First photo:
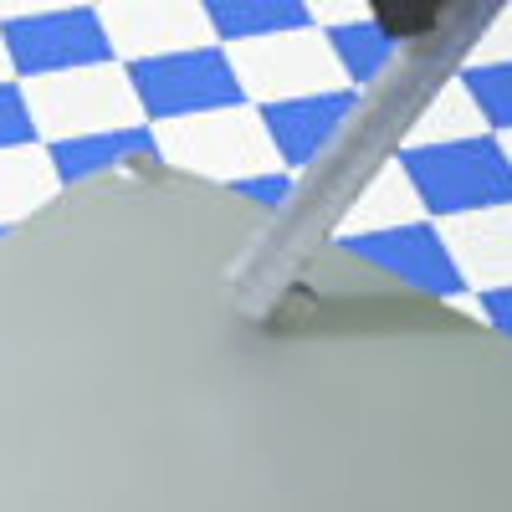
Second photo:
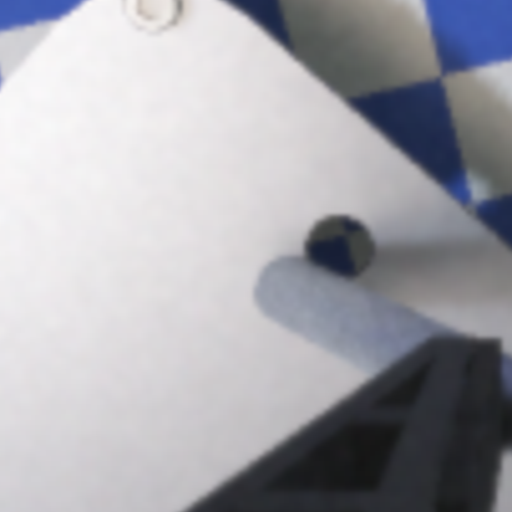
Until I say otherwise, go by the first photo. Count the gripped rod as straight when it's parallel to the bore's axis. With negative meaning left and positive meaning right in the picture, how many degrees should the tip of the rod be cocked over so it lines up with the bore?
29°
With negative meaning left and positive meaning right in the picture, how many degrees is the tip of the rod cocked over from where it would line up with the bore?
-29°
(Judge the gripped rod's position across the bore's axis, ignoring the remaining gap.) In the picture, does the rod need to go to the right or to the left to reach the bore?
It needs to go to the right.
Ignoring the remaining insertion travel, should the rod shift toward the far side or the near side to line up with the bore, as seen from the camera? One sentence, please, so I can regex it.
It should shift toward the far side.
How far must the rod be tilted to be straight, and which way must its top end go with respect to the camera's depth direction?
6 degrees, top end toward the camera
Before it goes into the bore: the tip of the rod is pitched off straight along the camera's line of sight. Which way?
Toward the lens
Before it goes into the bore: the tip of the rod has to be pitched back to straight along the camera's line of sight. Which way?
Away from the lens
